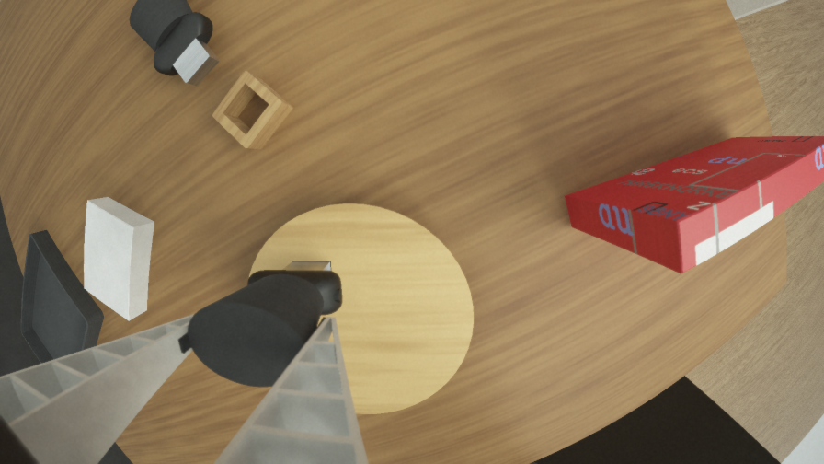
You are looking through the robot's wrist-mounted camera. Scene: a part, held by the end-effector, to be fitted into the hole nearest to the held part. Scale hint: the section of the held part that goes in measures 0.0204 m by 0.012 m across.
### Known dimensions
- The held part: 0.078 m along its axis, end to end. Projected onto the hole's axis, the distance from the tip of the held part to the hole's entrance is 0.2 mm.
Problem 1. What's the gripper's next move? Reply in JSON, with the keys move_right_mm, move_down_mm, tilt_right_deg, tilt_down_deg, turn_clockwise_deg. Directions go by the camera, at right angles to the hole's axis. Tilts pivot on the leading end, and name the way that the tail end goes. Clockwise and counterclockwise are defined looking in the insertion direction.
{"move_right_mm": 0.0, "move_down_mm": 0.1, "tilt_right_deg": 0, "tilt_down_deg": 0, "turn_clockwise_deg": 0}
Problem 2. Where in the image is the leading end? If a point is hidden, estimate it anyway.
(312, 272)
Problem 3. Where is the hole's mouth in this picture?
(312, 272)
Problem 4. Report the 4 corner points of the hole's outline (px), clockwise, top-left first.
(292, 261), (330, 261), (332, 284), (294, 283)
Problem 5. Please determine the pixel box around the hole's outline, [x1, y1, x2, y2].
[292, 261, 332, 284]
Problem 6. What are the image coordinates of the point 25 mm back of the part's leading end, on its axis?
(296, 289)
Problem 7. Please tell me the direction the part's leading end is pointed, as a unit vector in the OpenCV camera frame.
[0.01, -0.18, 0.98]
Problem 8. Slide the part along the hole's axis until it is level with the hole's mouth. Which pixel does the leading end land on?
(312, 272)
